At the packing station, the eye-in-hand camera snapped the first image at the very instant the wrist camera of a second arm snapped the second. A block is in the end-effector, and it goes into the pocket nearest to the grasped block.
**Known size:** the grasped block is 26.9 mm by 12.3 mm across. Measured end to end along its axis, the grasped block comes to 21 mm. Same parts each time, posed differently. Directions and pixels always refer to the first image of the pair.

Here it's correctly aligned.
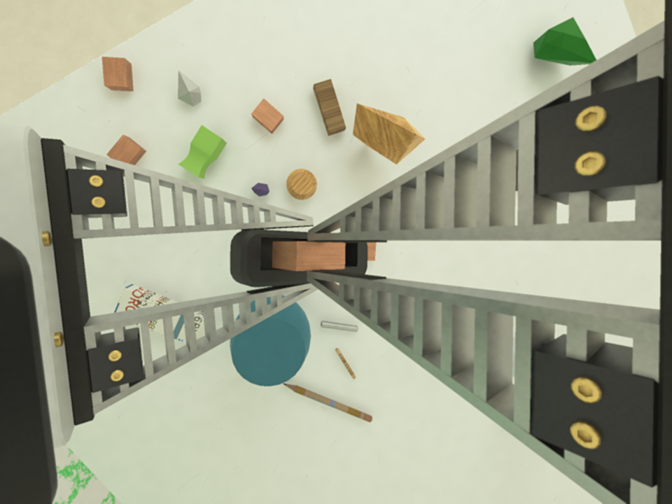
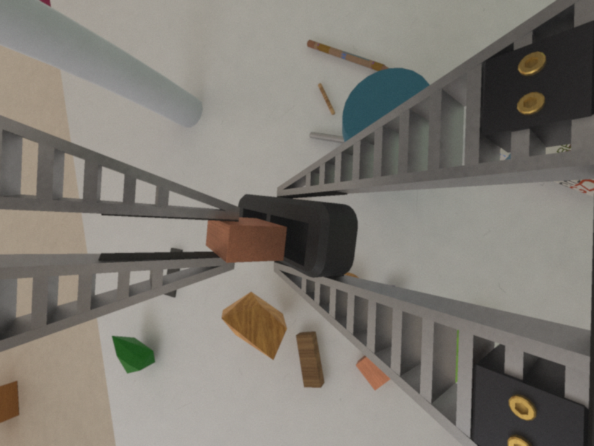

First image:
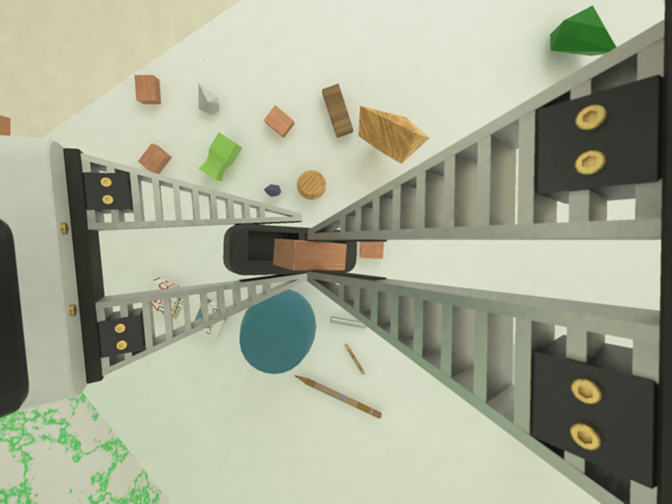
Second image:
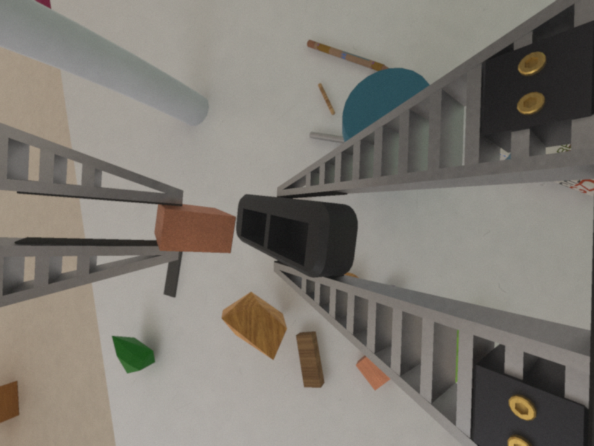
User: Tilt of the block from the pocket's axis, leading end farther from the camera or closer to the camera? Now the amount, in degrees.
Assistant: Closer, 1°

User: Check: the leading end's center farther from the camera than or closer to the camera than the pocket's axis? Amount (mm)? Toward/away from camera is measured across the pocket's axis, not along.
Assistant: Farther, 2.2 mm

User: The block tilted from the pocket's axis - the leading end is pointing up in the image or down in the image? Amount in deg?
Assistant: Up, 3°

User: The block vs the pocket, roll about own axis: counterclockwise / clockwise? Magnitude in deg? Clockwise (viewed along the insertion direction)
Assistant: Clockwise, 1°
